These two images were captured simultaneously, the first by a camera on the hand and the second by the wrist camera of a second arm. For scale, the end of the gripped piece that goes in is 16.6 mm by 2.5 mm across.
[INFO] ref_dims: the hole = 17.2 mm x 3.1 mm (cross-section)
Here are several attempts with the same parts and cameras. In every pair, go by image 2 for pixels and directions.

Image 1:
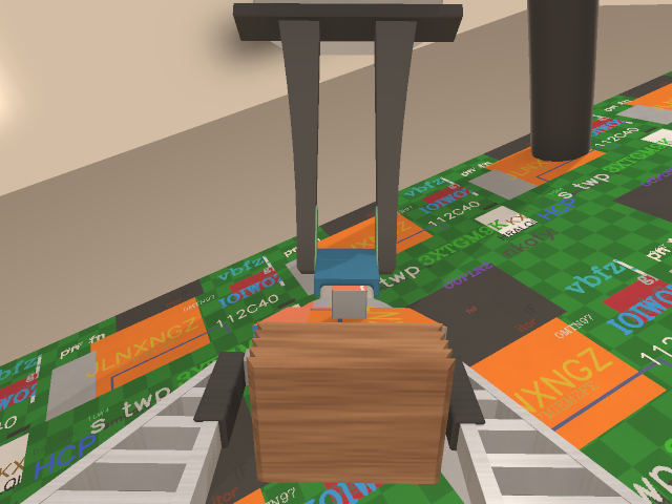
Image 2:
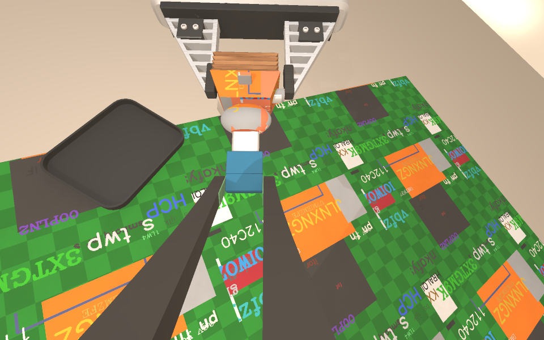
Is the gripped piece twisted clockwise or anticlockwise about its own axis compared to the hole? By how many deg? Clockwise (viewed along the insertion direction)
0°

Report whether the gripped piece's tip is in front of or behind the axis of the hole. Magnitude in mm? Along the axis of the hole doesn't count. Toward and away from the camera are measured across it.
0 mm

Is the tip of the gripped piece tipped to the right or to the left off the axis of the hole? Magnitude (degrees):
0°

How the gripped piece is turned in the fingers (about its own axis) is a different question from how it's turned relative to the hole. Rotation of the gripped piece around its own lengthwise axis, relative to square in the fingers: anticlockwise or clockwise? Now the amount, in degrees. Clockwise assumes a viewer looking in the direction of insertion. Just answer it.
0°

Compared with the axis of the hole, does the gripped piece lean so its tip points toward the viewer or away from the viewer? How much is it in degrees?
0°

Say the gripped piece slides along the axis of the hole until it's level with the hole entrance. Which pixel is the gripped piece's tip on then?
(245, 152)

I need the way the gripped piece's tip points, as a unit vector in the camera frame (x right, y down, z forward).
[0.01, 0.96, -0.28]

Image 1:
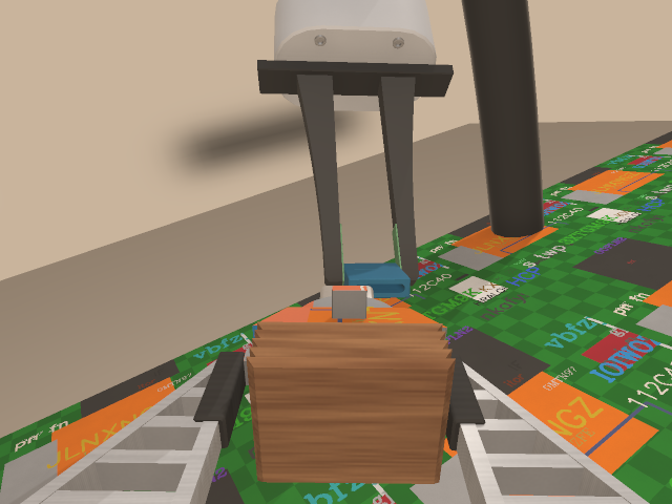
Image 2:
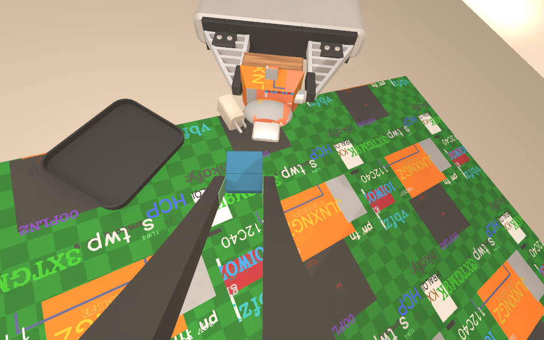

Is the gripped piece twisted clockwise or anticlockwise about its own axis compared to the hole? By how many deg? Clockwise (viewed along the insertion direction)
anticlockwise, 1°

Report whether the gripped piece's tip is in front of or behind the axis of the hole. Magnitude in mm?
in front, 3 mm

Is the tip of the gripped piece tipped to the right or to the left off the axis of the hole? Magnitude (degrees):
left, 6°

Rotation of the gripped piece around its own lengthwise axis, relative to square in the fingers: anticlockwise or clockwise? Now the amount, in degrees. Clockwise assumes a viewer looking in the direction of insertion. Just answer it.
0°

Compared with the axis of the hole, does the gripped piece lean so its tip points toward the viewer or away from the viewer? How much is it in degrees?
toward, 12°

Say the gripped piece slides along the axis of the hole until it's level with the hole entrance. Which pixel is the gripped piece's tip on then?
(265, 151)

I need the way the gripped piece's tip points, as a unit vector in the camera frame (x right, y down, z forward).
[-0.08, 0.87, -0.48]
